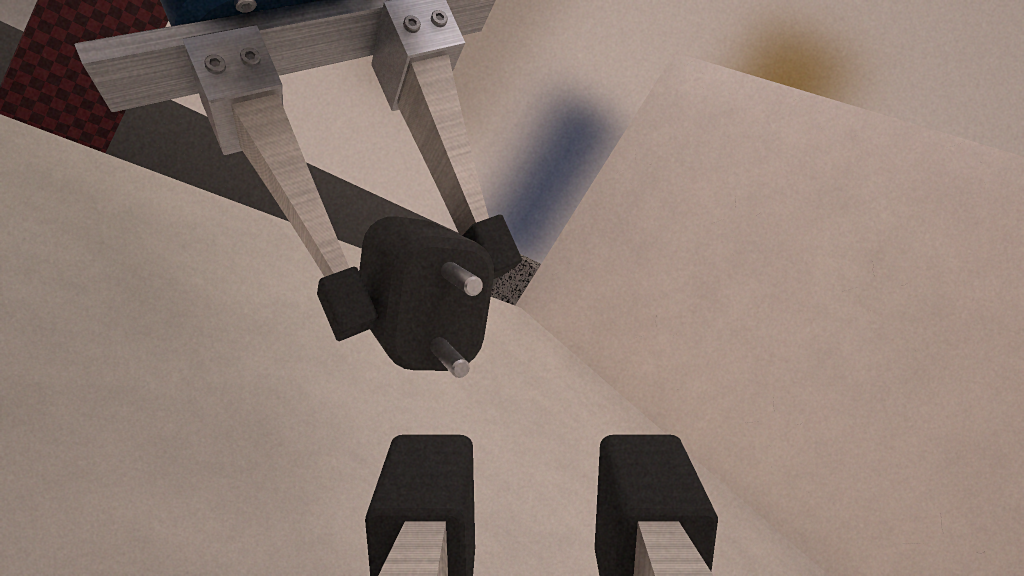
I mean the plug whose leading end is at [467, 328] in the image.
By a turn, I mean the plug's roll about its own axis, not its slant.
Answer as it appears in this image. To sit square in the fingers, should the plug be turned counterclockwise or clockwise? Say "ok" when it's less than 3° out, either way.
counterclockwise

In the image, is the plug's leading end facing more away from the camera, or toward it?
toward
